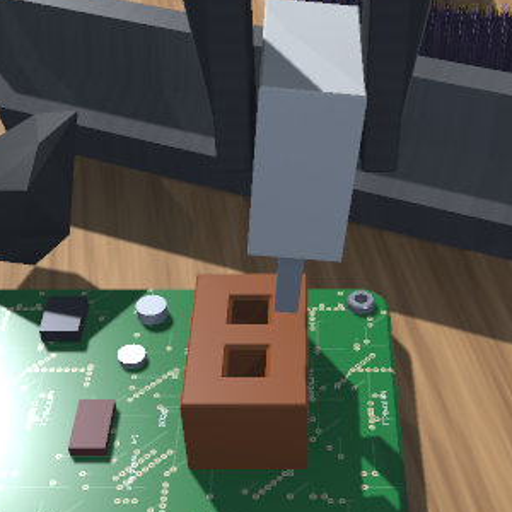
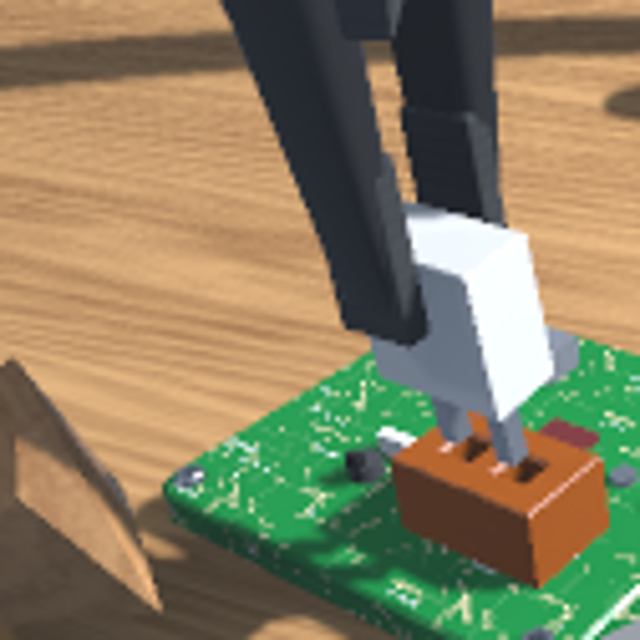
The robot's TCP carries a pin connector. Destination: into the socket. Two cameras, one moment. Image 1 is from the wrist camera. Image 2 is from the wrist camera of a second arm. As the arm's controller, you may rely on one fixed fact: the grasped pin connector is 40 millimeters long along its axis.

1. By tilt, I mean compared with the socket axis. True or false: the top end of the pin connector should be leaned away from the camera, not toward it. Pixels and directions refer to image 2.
True
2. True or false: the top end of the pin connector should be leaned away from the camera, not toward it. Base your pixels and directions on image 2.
True
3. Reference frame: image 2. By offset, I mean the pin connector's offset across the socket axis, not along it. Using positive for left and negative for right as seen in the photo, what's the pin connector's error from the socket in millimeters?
+1.4 mm
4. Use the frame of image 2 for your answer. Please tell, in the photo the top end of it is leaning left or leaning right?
left
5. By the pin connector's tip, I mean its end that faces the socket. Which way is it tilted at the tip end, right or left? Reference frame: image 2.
right
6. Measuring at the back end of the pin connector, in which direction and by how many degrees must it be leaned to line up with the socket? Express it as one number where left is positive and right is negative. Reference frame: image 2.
-4°
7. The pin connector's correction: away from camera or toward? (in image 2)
Away from the camera.
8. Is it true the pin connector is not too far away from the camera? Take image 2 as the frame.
Yes
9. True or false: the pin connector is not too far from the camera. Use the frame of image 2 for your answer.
True
